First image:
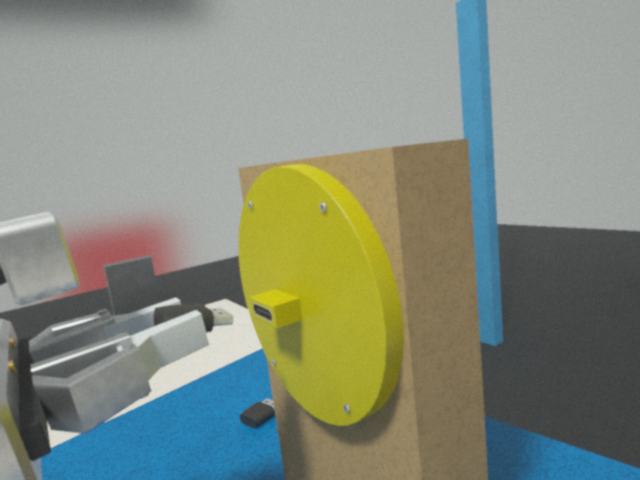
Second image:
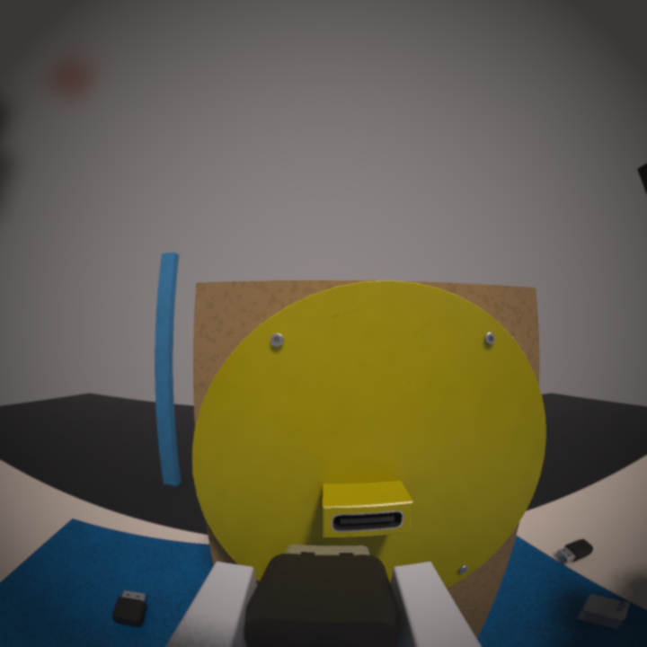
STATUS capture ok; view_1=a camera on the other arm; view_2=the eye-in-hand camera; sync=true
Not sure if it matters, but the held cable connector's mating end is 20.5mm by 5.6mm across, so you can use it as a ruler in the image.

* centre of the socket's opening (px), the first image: x=262, y=312
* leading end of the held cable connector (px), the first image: x=226, y=315
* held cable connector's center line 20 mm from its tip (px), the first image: x=189, y=318
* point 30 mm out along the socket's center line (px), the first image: x=209, y=329
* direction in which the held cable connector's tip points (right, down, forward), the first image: [0.84, 0.02, 0.54]
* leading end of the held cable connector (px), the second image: x=327, y=554
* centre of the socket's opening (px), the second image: x=368, y=521
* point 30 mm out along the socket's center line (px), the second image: x=386, y=588
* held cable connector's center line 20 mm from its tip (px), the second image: x=324, y=595
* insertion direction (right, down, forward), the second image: [0.00, 0.09, 1.00]
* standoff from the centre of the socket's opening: 16 mm
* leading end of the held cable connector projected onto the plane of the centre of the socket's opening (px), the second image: x=326, y=523
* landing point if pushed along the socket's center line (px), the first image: x=252, y=307
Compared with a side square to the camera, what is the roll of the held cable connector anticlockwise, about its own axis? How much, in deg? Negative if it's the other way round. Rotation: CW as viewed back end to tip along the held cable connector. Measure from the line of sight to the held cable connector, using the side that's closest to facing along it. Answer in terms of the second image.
3
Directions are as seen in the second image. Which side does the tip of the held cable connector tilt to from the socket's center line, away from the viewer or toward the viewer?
away
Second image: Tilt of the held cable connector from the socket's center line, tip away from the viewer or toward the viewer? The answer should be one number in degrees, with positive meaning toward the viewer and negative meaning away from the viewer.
-13
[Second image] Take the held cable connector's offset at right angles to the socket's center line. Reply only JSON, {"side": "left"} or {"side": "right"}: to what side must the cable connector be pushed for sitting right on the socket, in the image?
{"side": "right"}
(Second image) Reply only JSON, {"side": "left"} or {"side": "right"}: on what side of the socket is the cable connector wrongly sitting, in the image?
{"side": "left"}
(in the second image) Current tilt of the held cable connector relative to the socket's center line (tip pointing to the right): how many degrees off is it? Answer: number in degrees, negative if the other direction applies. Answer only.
1
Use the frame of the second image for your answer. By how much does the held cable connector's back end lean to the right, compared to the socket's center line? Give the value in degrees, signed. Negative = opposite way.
-1
